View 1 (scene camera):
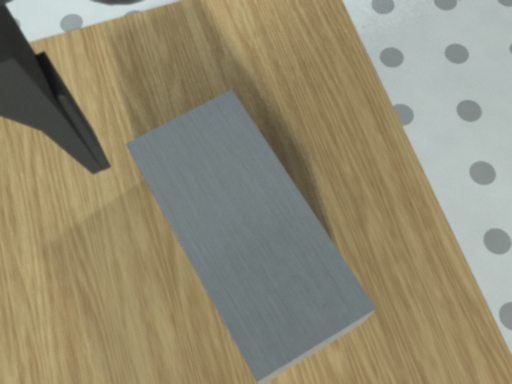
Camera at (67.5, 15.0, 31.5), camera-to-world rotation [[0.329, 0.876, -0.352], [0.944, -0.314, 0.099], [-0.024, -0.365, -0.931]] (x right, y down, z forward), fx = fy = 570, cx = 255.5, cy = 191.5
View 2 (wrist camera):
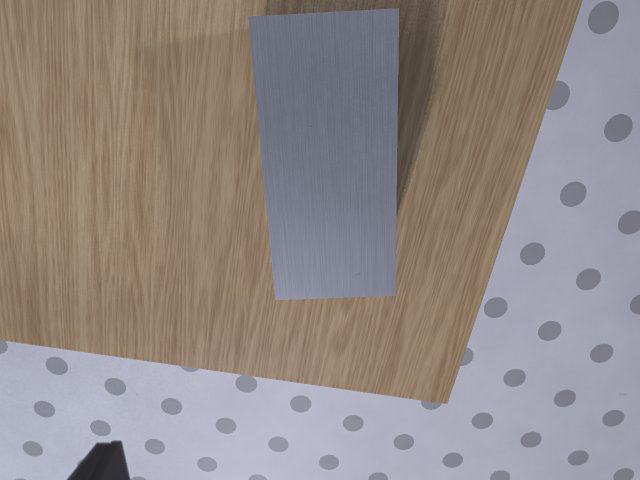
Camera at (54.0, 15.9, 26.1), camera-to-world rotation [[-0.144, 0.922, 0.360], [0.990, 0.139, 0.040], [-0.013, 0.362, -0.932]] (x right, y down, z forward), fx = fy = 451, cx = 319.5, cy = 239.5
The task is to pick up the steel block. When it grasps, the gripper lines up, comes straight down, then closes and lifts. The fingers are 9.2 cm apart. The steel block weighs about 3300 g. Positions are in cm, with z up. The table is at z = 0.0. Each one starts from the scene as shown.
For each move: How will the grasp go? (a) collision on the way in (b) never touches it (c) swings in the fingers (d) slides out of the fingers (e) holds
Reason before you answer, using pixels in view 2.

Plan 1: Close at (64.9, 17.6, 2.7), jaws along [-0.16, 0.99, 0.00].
Open fingertips: (246, 271) and (407, 270)
Their height above the table: 2.7 cm
Way in: clear.
The fingers overlap it by 2.1 cm from their tips.
Width at the pads: 6.4 cm
Once gripped, the pads press on it head-on.
Weight: about 3300 g
Center of mass: (329, 161), 6.4 cm horizontally from the middle of where it's gripped
That's more twist than the pads can resist.
Answer: c

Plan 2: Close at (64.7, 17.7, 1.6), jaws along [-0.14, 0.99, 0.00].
Open fingertips: (251, 259) and (406, 260)
Their height above the table: 1.6 cm
Way in: clear.
The fingers overlap it by 3.2 cm from their tips.
Width at the pads: 6.4 cm
Once gripped, the pads press on it head-on.
Weight: about 3300 g
Center of mass: (329, 161), 6.0 cm horizontally from the middle of where it's gripped
That's more twist than the pads can resist.
Answer: c
